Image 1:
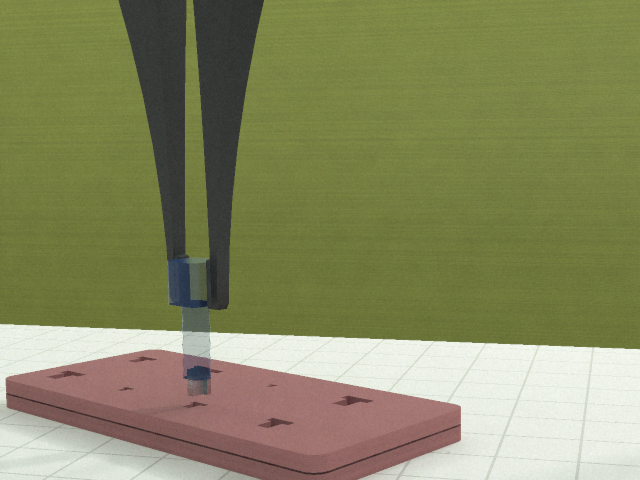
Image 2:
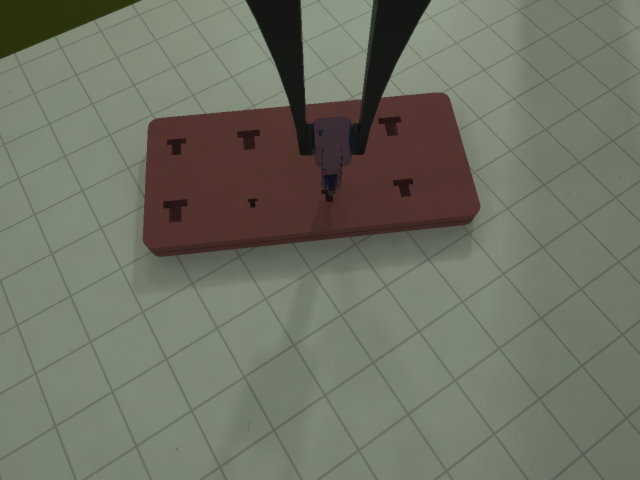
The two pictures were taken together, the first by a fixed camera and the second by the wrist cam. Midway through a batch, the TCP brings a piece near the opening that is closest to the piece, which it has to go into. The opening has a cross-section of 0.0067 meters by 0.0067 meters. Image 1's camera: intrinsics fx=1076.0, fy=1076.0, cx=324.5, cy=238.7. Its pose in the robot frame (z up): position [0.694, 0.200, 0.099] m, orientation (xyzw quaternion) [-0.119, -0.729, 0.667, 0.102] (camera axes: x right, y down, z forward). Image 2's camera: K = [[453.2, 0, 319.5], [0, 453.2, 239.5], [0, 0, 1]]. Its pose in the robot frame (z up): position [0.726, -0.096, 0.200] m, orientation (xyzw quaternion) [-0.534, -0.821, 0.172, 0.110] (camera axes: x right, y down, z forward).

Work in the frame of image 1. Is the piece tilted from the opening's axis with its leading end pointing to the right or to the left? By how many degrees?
0.0°
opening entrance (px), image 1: (193,405)
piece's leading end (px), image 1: (197,394)
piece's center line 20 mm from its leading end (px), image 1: (196,332)
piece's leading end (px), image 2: (330,189)
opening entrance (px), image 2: (329,195)
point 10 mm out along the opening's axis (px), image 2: (329,184)
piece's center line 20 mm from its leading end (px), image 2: (331,165)
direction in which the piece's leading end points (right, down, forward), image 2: [0.00, 0.40, 0.92]
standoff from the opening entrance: 3.6 mm
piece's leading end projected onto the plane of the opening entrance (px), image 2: (330,193)
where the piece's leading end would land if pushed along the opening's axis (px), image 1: (197,405)
